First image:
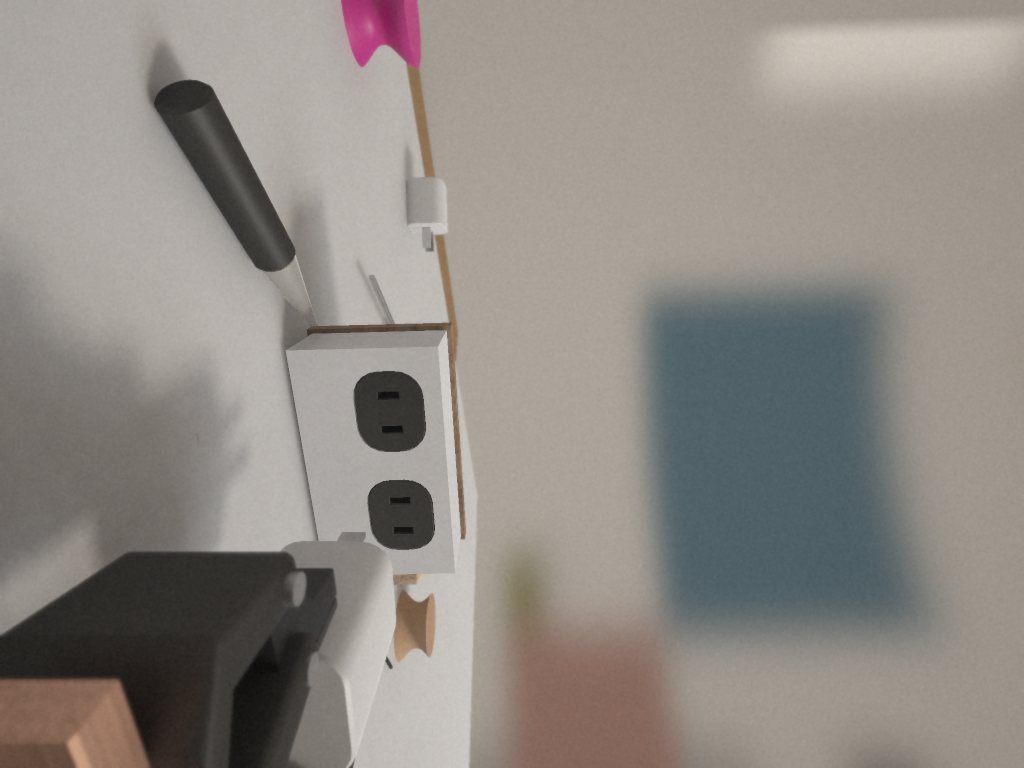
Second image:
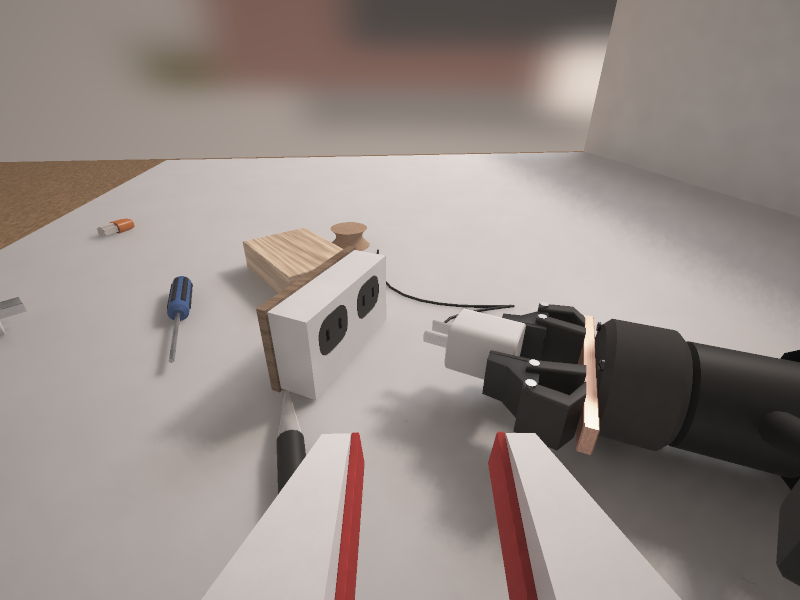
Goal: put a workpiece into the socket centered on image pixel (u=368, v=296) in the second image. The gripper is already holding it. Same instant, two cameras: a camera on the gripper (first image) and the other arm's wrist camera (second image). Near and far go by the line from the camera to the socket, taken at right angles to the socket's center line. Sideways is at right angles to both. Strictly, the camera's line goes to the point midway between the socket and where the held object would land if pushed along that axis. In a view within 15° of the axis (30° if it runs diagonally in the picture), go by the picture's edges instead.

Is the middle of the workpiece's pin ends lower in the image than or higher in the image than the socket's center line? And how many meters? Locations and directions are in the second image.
0.0113 m lower
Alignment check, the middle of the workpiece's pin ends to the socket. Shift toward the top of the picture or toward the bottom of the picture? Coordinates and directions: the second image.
up
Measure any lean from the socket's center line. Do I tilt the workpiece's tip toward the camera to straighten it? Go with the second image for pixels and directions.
Yes.
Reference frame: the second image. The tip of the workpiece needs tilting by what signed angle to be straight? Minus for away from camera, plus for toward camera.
+2°
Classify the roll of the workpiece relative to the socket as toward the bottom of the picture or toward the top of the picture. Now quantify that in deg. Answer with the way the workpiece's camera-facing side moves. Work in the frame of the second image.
2 degrees up
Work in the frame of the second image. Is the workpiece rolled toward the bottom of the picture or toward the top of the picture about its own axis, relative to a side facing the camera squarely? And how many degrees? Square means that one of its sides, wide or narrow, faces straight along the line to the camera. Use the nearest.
34 degrees down
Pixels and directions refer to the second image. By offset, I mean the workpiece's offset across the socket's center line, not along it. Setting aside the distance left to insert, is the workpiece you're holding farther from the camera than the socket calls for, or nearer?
Nearer
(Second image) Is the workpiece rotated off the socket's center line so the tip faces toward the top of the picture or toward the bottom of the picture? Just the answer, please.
up
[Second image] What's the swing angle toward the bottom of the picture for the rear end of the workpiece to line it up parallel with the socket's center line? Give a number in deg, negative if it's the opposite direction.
-2
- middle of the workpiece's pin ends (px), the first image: [356, 554]
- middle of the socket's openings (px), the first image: [401, 515]
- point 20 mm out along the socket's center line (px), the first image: [389, 549]
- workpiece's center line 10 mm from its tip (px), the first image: [344, 577]
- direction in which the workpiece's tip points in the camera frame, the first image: [0.01, -0.28, 0.96]
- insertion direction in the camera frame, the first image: [0.00, -0.32, 0.95]
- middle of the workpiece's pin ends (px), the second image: [428, 330]
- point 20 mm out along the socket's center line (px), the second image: [397, 303]
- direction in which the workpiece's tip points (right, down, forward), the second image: [-0.90, -0.23, 0.38]
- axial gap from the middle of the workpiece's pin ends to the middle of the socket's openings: 0.0475 m
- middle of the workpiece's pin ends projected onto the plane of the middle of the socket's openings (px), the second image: [353, 312]
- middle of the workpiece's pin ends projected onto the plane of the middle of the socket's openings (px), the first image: [394, 469]
